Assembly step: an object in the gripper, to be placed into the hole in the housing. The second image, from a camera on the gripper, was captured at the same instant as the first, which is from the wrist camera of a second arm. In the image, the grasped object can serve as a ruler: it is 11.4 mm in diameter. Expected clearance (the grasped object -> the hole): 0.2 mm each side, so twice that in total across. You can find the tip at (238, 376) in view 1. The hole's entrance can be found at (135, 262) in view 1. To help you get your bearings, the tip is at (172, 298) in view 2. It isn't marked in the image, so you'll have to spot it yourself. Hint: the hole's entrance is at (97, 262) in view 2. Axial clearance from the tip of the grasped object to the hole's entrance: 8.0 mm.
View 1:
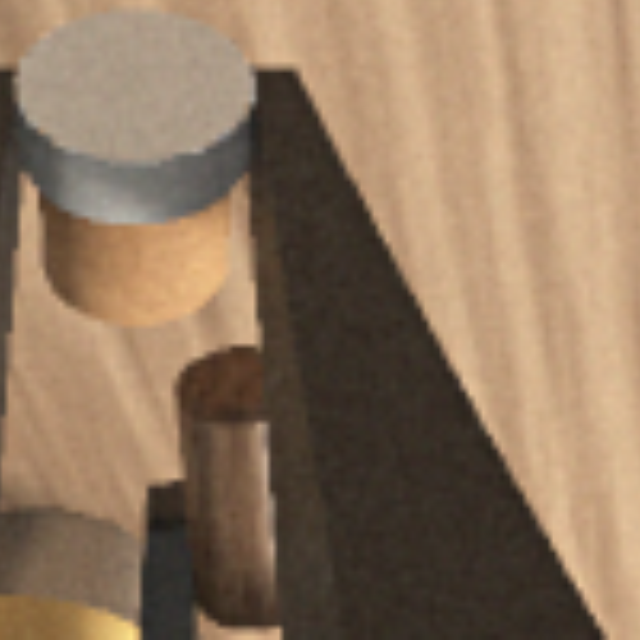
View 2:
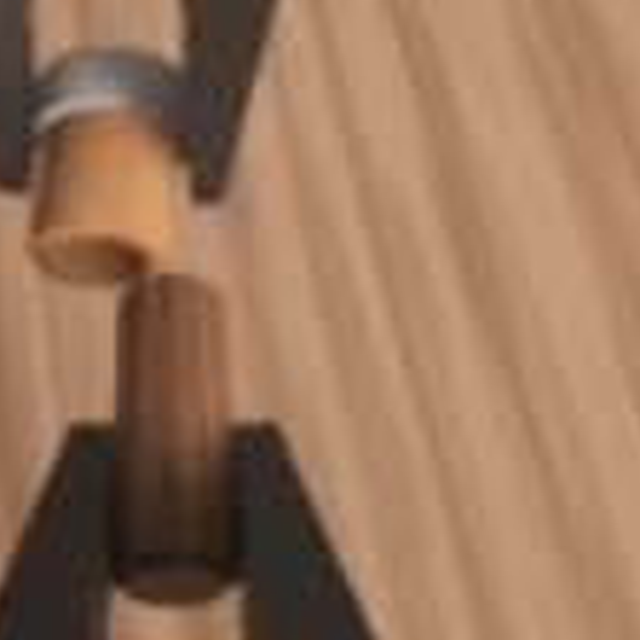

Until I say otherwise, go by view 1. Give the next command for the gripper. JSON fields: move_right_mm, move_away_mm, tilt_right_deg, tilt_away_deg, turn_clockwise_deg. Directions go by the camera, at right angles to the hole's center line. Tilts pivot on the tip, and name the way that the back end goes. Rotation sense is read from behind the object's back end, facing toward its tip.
{"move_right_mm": -9.4, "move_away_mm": 7.7, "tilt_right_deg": -5, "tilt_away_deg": 12, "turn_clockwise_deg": 0}
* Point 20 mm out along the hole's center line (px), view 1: (135, 382)
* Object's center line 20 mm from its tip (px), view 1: (248, 515)
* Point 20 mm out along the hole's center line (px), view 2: (79, 424)
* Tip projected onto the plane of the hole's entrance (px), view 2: (177, 233)
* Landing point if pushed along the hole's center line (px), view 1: (242, 326)
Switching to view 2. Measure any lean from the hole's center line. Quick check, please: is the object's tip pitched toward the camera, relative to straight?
No
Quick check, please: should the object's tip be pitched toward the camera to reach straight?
Yes
